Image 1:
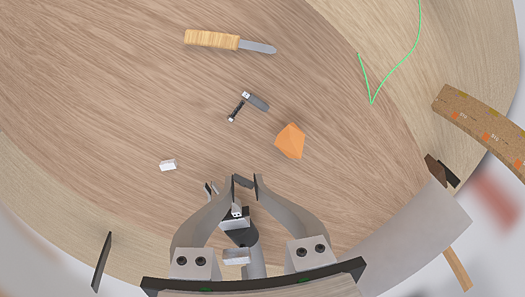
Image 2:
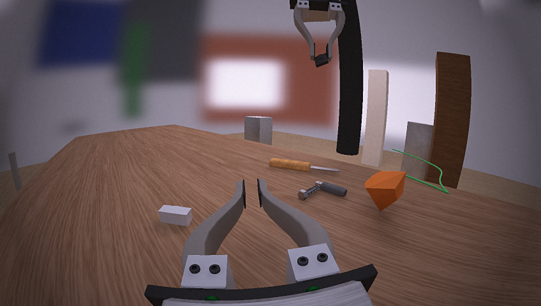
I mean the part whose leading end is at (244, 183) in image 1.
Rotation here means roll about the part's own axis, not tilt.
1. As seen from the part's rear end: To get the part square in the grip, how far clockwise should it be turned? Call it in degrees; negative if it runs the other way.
-30

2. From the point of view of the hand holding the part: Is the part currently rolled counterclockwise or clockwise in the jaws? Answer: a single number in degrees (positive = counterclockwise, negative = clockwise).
-30

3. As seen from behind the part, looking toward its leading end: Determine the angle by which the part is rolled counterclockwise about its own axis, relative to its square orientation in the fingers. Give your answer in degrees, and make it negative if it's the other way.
-30

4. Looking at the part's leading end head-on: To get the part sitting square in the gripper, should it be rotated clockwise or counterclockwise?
clockwise
